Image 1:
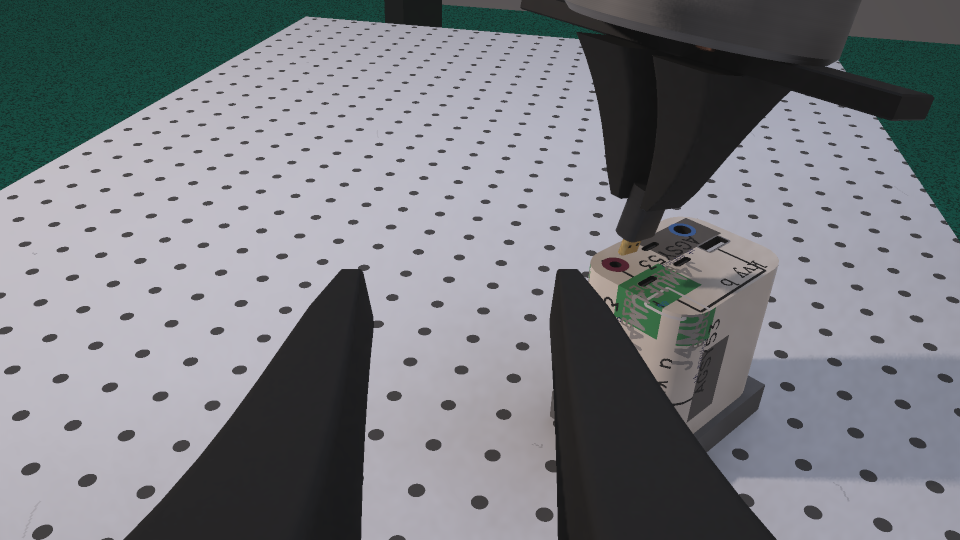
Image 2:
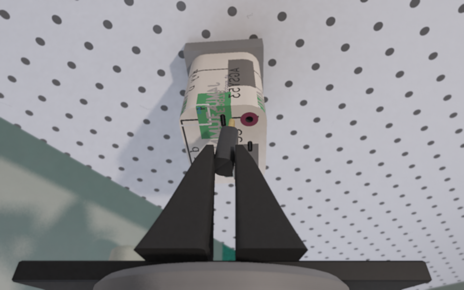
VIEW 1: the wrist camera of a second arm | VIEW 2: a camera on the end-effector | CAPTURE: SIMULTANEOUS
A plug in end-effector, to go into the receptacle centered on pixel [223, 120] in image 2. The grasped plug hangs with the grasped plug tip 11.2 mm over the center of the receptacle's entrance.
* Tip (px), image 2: [232, 124]
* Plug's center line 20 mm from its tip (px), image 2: [225, 158]
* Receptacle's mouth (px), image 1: [647, 281]

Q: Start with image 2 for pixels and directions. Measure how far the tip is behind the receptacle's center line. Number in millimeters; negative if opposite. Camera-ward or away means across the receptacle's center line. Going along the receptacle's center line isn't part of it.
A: -6.9

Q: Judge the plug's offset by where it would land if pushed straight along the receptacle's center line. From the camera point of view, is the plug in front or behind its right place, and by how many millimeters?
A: In front, 6.9 mm
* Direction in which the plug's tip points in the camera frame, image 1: [-0.22, 0.81, 0.55]
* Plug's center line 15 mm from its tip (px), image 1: [643, 212]

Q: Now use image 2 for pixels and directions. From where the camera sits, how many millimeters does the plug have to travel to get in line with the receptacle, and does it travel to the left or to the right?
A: 4.5 mm, to the left

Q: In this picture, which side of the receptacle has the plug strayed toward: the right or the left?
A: It has strayed toward the right.
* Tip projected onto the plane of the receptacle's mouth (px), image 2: [232, 110]
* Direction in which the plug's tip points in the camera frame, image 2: [0.15, -0.77, 0.62]
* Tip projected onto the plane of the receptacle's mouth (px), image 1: [622, 281]
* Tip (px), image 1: [627, 252]
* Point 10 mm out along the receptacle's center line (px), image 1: [652, 255]

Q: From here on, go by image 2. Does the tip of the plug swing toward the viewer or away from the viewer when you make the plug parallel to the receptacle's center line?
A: Away
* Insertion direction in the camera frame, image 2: [0.00, -0.69, 0.72]

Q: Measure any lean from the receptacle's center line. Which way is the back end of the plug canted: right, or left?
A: It's canted left.

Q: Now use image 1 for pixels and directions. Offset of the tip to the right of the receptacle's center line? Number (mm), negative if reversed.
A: -7.8

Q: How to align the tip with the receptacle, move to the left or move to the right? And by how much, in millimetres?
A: Right, 7.8 mm
